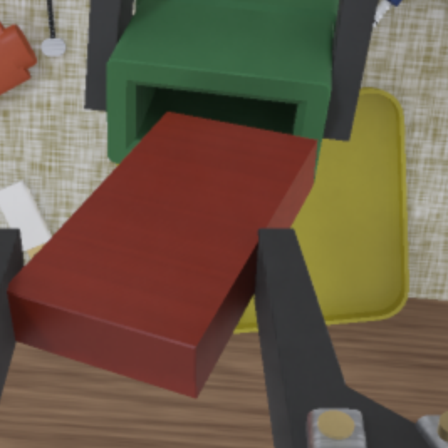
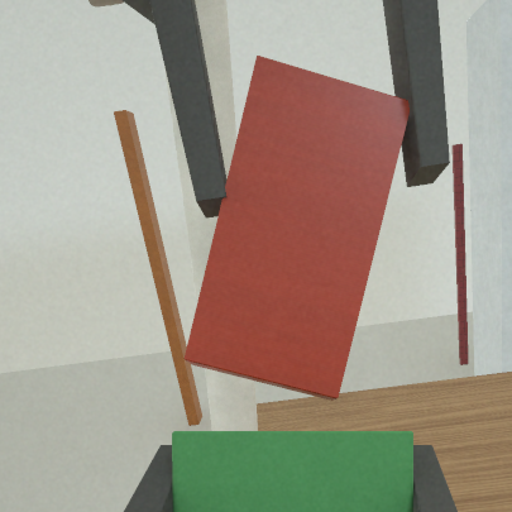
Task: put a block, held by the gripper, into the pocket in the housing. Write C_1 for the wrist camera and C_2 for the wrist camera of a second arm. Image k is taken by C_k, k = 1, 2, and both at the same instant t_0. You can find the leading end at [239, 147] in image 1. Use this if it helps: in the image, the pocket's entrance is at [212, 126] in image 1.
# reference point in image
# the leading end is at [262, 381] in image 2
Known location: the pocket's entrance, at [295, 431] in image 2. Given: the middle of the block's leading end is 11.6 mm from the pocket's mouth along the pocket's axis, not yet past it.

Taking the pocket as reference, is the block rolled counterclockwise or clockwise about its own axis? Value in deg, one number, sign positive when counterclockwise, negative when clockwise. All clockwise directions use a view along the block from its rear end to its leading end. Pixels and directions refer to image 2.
4
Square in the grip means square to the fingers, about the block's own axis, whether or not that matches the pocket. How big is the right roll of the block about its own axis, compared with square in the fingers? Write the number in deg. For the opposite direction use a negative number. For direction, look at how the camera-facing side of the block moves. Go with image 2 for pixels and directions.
1
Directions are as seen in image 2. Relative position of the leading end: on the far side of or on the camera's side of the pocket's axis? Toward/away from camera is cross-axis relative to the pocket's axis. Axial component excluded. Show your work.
Image 2: leading end at [262, 381], pocket at [295, 431]
Image 1: leading end at [239, 147], pocket at [212, 126]
Let g be the gap along the axis, d the offset away from image 2's camera, and s the offset to the right in image 2
s ≈ -7.8 mm
In image 2 it looks 11.6 mm out along the axis: 1.0 g = 11.6
In image 1 it looks 3.2 mm out along the axis: 0.51 g + 0.84 d + 0.2 s = 3.2
Solving: g = 11.6 mm, d = -1.4 mm
Final answer: camera's side
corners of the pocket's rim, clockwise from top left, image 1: [134, 88], [297, 107], [288, 163], [133, 143]
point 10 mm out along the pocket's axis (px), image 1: [206, 147]
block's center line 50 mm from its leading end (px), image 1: [145, 277]
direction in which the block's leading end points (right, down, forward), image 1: [0.41, -0.56, 0.72]
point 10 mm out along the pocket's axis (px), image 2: [295, 389]
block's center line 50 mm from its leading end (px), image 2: [313, 172]
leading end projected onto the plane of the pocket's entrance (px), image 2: [262, 431]
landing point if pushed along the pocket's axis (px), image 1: [245, 122]
